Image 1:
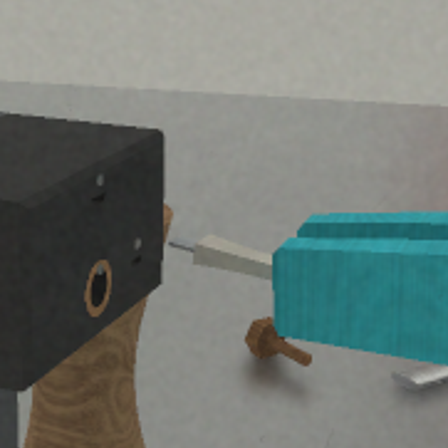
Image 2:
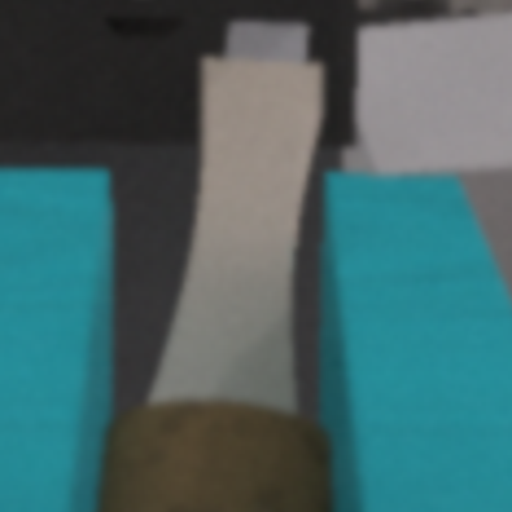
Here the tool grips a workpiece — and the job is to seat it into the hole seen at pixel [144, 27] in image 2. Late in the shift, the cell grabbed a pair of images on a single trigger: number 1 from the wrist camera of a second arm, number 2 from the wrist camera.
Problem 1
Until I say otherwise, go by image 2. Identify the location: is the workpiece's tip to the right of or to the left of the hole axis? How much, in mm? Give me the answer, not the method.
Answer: right, 8.3 mm
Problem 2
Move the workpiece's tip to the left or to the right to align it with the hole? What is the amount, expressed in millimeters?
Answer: left, 8.3 mm
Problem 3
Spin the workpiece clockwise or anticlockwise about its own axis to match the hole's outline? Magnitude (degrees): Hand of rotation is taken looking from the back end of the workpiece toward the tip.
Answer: anticlockwise, 1°
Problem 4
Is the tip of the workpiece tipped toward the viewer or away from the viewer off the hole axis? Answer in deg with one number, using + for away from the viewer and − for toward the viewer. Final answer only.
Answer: -6
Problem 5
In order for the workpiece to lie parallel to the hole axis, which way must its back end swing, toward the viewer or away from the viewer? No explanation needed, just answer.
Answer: toward
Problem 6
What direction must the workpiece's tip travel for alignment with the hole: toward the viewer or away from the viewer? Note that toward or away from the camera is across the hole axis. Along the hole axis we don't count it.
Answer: away
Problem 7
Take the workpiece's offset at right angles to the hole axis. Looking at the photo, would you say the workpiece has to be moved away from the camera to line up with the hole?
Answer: Yes
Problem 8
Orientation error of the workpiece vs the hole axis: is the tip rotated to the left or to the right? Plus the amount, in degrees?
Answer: right, 3°
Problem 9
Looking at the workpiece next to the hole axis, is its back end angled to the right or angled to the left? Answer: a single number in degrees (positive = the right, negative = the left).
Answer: -3
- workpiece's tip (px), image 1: (173, 241)
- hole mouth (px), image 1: (136, 261)
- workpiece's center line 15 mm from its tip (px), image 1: (243, 260)
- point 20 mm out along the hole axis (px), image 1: (234, 276)
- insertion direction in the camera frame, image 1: [-0.91, -0.16, 0.39]
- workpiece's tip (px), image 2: (269, 30)
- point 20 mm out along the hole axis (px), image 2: (118, 203)
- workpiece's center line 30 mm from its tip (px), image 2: (229, 378)
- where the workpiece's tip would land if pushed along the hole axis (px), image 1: (154, 238)
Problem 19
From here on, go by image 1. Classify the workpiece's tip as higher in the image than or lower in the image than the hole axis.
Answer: higher
